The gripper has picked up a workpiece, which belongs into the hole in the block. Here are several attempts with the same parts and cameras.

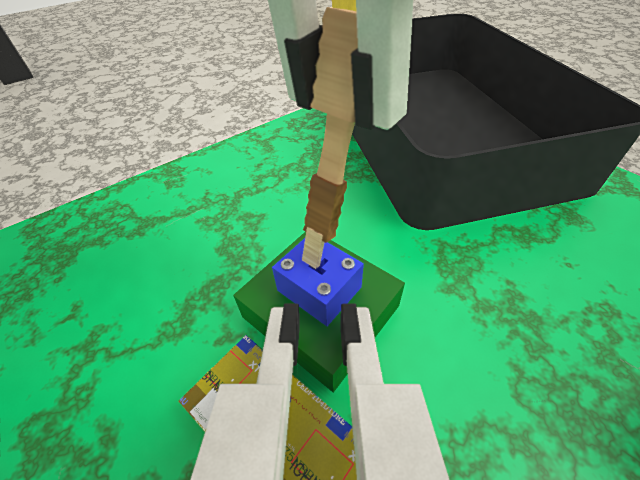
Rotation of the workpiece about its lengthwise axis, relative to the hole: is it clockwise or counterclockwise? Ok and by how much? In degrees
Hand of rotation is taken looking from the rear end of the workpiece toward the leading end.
Counterclockwise, 2°

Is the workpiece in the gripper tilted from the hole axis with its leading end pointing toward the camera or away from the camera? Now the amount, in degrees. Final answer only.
Toward, 11°

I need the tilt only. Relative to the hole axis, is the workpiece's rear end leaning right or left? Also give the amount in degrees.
Right, 12°

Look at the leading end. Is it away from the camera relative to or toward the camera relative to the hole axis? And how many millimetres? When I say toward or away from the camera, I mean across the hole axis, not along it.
Away, 1.8 mm

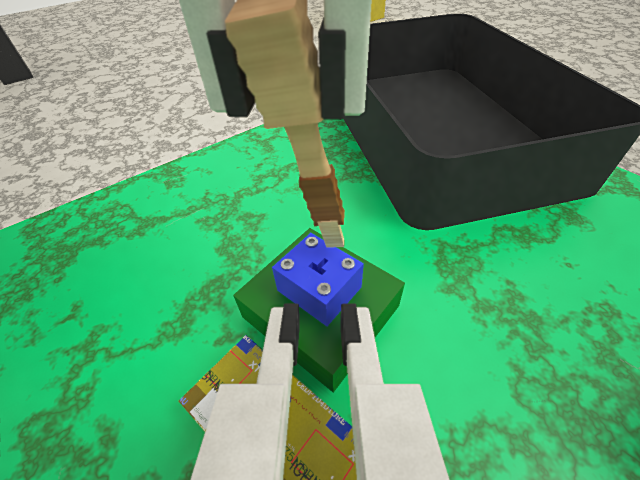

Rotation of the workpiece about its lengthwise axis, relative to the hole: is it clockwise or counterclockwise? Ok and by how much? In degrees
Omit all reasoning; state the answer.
Counterclockwise, 33°

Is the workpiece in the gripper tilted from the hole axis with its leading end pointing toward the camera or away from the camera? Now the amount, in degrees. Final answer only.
Away, 6°

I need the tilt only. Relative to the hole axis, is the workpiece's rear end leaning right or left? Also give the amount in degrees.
Left, 10°

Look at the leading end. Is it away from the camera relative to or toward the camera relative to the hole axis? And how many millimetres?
Away, 8.3 mm

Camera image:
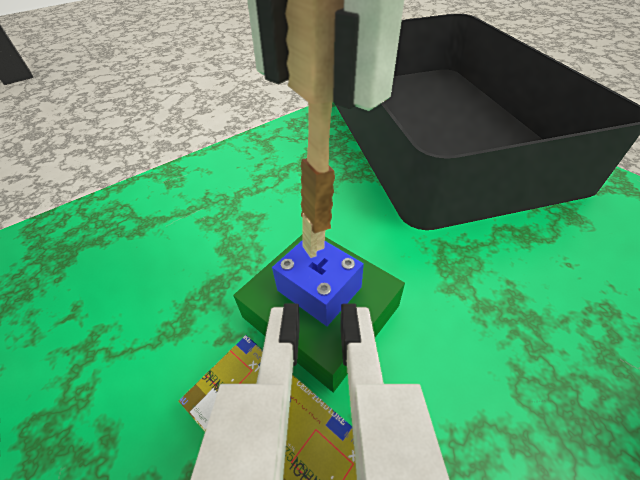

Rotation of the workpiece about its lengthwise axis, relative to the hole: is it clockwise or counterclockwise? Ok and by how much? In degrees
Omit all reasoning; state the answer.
Clockwise, 23°

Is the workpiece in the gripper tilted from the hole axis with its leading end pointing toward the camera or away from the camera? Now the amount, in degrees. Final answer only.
Toward, 6°

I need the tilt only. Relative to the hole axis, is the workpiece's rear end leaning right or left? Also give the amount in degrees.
Right, 4°

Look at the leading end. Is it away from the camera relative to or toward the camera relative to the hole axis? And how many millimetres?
Away, 0.9 mm

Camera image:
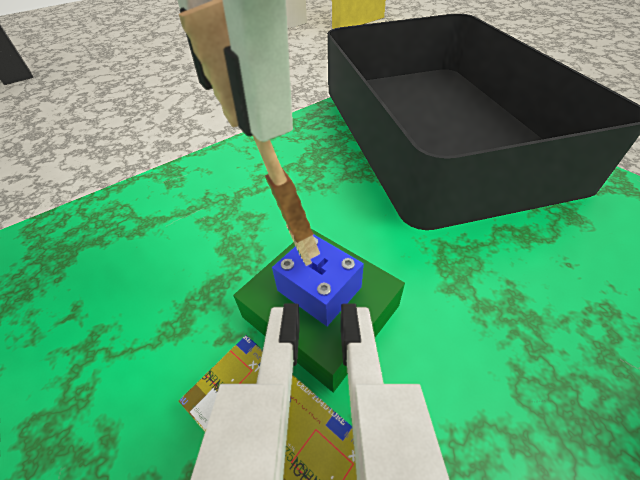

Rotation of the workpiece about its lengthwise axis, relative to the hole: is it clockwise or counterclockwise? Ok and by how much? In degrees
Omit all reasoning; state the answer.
Clockwise, 26°

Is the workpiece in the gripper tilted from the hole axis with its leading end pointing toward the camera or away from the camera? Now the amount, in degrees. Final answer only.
Toward, 7°

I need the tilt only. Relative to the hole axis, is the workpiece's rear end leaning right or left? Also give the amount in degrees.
Left, 13°

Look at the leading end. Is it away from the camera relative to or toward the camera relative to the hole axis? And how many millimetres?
Toward, 0.6 mm

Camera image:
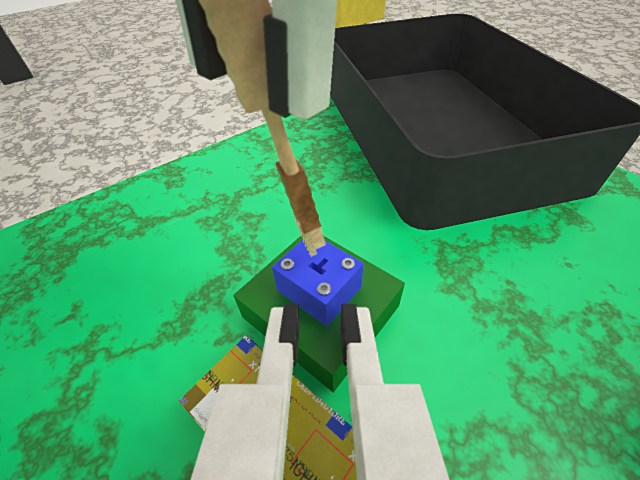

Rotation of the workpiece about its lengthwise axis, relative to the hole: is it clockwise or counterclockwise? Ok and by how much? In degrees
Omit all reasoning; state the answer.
Clockwise, 28°

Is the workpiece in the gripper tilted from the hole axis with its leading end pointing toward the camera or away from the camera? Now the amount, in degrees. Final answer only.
Toward, 2°

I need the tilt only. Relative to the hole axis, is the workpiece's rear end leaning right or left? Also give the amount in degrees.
Left, 10°
